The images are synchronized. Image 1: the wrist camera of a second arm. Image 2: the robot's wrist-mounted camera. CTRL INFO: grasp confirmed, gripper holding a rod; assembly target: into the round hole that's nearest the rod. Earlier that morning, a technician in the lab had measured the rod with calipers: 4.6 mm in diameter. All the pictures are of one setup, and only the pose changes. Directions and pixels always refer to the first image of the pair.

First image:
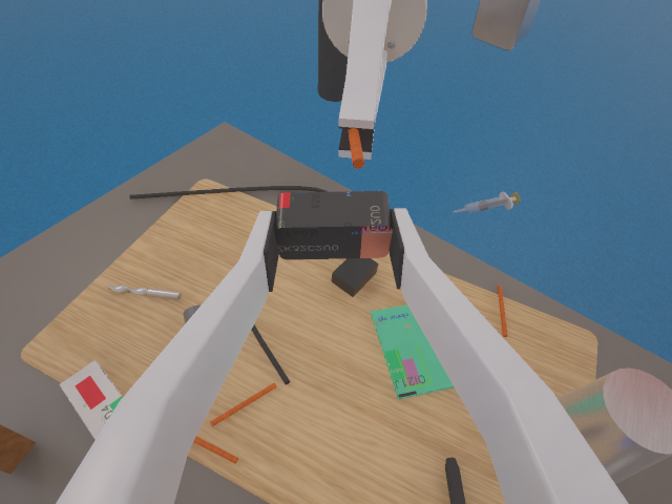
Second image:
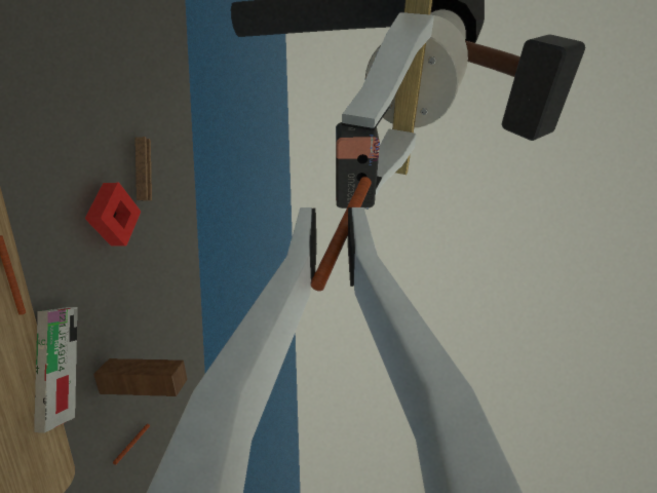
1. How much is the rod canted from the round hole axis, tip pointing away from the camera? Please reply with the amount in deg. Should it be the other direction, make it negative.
-18
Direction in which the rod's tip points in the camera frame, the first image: [0.03, 0.61, -0.79]
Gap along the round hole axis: 19.9 mm

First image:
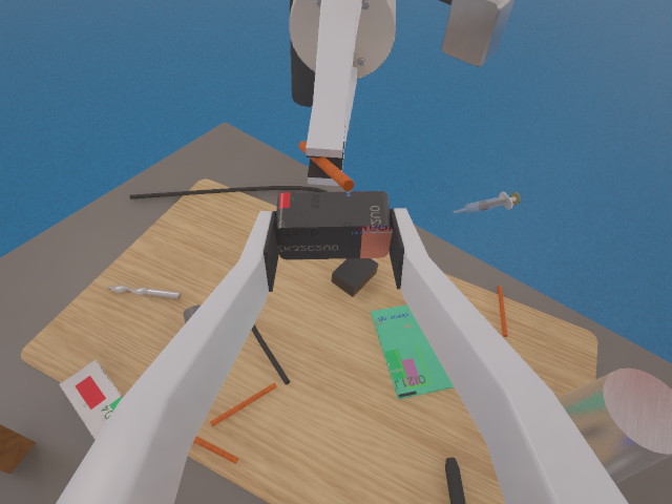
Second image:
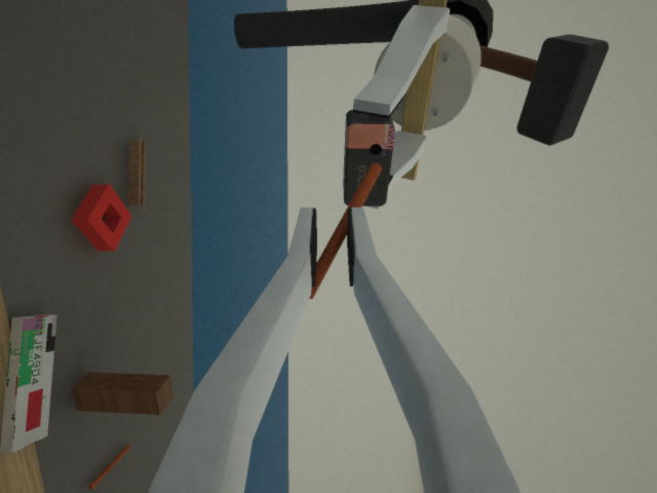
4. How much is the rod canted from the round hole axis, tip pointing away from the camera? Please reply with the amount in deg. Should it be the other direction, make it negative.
-25
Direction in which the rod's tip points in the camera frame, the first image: [0.35, 0.45, -0.82]
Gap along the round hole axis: 8.7 mm

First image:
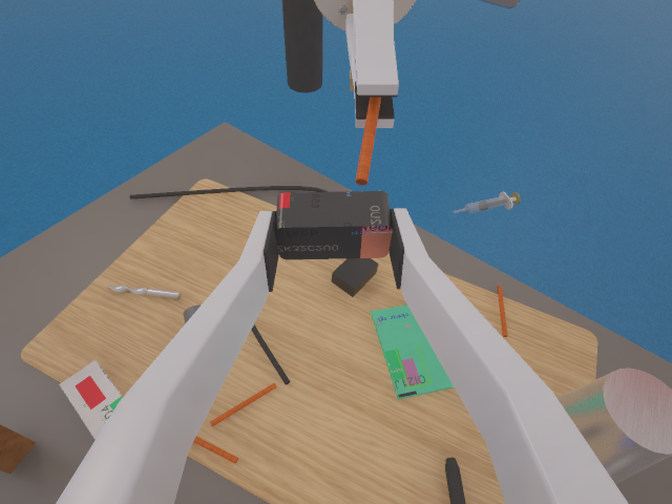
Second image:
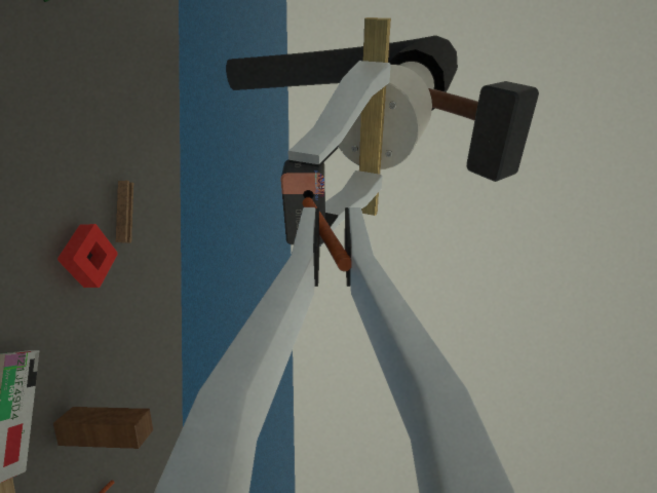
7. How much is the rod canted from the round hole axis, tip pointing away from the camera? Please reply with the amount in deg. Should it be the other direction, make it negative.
13
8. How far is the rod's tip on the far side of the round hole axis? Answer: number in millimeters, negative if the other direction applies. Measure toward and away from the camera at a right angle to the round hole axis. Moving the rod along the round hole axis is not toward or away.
0.0
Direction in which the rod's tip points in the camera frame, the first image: [-0.17, 0.93, -0.34]
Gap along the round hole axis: 9.9 mm
